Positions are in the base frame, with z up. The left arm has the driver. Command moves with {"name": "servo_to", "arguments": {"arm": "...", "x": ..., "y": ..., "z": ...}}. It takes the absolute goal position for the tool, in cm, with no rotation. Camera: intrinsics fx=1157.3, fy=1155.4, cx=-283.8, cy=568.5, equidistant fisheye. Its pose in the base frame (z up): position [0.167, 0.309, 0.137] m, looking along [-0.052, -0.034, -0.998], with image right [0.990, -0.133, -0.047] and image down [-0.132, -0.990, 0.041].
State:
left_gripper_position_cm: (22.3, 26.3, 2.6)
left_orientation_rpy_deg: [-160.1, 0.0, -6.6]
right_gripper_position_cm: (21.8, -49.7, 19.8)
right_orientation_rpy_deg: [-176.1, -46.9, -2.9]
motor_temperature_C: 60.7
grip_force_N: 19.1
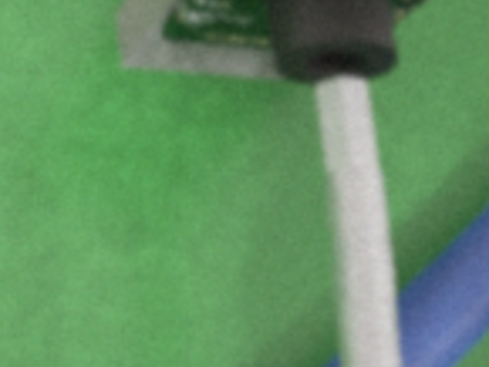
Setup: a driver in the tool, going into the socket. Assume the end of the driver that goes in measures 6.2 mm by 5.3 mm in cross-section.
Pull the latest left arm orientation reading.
[-160.1, 0.0, -6.6]
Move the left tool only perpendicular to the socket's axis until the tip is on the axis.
{"name": "servo_to", "arguments": {"arm": "left", "x": 22.3, "y": 26.3, "z": 2.6}}
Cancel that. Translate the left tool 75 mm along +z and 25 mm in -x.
{"name": "servo_to", "arguments": {"arm": "left", "x": 19.8, "y": 26.3, "z": 10.1}}
